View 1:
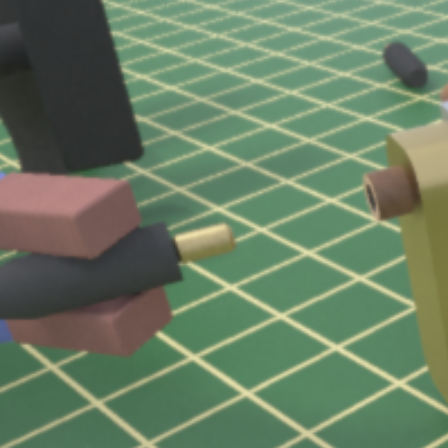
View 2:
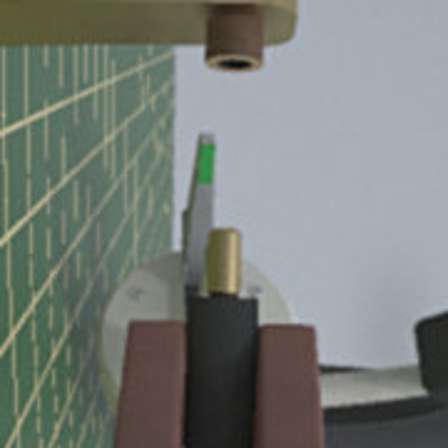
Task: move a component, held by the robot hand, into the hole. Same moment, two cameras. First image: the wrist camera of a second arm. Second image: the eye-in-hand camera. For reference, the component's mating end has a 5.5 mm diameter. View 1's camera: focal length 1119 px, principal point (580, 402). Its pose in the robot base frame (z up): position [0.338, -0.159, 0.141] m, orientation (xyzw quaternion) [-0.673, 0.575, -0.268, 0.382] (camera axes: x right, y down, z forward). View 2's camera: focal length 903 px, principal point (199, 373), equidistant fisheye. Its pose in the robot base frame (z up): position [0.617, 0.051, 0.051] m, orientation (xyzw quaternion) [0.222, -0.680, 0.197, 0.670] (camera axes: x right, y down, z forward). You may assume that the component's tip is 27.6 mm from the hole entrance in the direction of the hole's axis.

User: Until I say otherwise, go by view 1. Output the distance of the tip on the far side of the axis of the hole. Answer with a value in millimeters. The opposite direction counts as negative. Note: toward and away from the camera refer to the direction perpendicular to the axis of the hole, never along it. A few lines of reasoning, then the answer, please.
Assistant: View 1: tip at (232, 236), hole at (371, 198)
View 2: tip at (224, 228), hole at (234, 64)
Let g be the gap along the axis, d the offset away from view 1's camera, and s the offset downward in view 1
s ≈ 0.6 mm
In view 1 it looks 27.2 mm out along the axis: 0.98 g + 0.19 d = 27.2
In view 2 it looks 26.1 mm out along the axis: 0.95 g - 0.28 d + 0.12 s = 26.1
Solving: g = 27.6 mm, d = 0.7 mm
So: 0.7
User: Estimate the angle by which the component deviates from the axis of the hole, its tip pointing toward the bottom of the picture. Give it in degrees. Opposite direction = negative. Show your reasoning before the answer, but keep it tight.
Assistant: Tip at (232, 236)
30 mm back along its center line: (68, 277)
If it were straight, that would be at (68, 277)
The difference has a component of 0.0 px toward the top of the picture
At about 5.63 px/mm, that's 0.0 / 5.63 = 0.0 mm
Its rear end leans asin(0.0 / 30) = 0° that way
So: 0
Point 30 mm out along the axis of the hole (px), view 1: (219, 236)
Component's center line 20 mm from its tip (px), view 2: (221, 354)
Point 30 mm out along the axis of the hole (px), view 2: (229, 244)
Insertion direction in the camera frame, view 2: [0.03, -1.00, -0.04]
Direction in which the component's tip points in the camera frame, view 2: [0.03, -1.00, -0.04]
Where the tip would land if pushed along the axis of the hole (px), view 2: (229, 63)
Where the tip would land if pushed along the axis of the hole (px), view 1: (371, 201)
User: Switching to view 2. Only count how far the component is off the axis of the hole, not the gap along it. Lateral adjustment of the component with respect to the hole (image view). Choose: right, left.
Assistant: Right
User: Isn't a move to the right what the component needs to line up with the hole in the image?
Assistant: Yes
